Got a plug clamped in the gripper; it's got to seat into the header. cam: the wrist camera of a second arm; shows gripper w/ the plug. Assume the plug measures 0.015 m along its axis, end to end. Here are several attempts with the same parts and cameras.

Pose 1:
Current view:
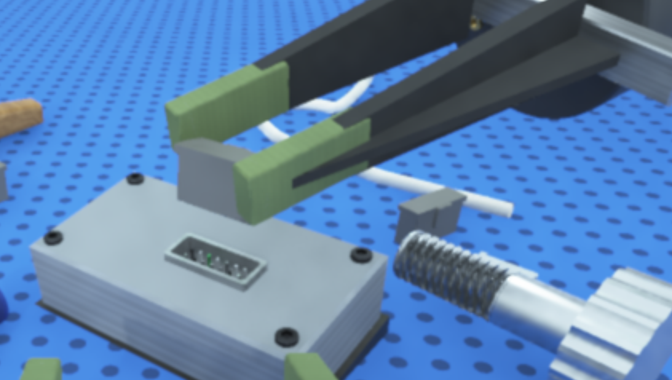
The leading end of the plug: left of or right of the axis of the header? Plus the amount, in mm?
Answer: Right, 2 mm
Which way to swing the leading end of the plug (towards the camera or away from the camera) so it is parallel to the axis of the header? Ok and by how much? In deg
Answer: Away, 11°
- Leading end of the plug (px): [221, 207]

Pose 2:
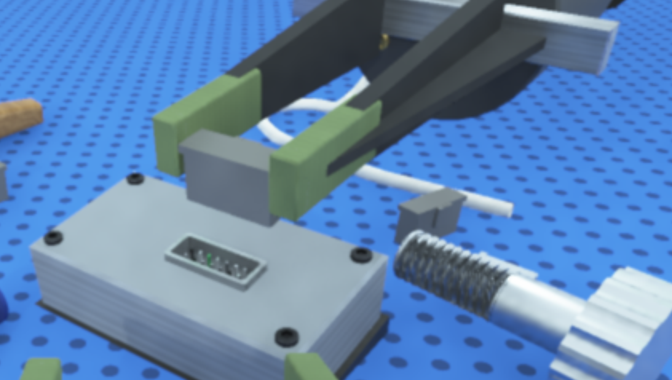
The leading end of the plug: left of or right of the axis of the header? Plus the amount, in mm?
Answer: Right, 6 mm
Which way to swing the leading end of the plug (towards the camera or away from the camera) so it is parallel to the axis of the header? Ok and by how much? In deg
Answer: 0°
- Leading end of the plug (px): [236, 205]

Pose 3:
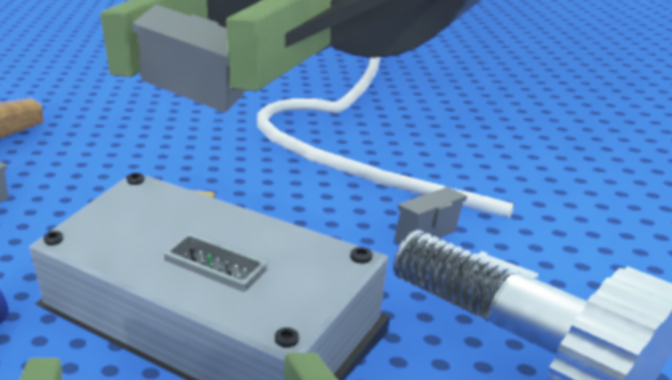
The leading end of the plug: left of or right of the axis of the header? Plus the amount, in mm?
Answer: Left, 3 mm
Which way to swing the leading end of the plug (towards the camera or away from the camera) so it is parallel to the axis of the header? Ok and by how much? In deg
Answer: Towards, 11°
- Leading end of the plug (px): [191, 87]

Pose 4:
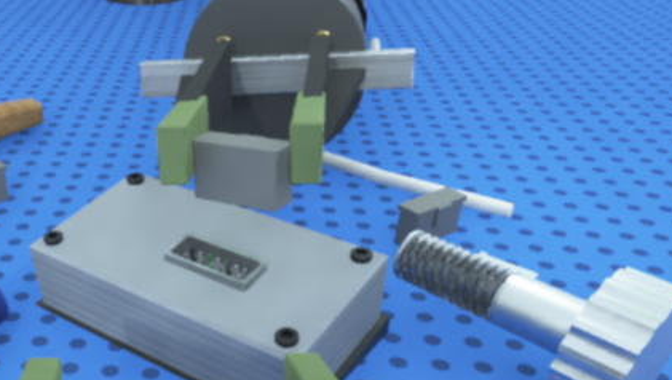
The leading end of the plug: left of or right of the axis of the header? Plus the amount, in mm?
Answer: Right, 8 mm
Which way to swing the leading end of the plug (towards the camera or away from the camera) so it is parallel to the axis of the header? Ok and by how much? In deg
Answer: Away, 13°
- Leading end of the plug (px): [242, 199]
